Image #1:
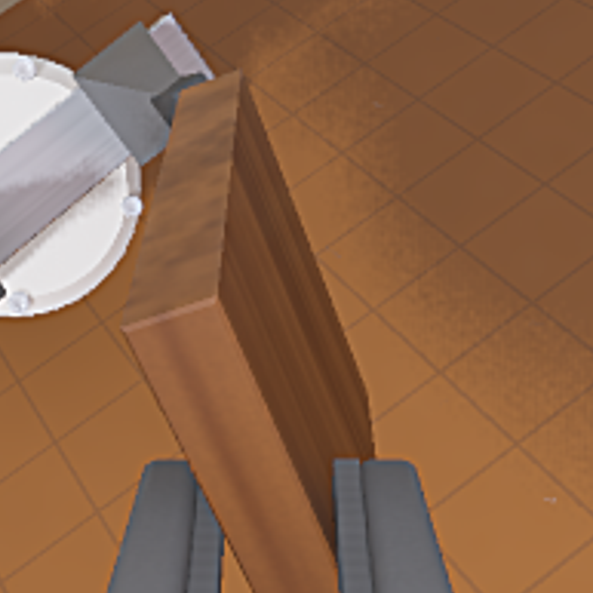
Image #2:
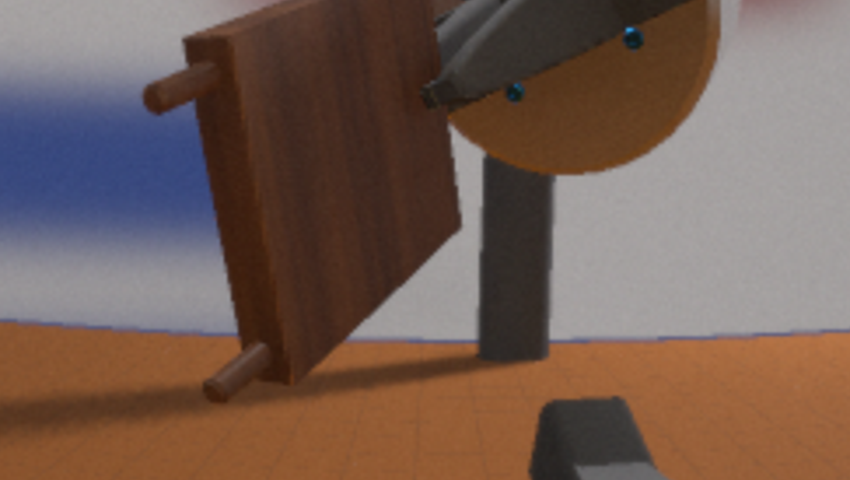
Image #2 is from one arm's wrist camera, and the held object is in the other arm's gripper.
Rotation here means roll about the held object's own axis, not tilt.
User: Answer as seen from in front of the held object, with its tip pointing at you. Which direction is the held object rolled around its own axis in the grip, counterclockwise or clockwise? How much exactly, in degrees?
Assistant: 20 degrees clockwise

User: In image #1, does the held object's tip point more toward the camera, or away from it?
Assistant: Away

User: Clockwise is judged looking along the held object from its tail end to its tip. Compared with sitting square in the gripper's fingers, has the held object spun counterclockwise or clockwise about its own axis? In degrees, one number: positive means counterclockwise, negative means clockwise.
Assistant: +20

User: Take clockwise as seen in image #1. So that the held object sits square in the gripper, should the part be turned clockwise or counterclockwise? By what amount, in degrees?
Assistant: 20 degrees clockwise

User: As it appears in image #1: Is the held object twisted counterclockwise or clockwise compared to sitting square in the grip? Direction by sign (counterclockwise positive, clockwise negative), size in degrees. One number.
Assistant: +20
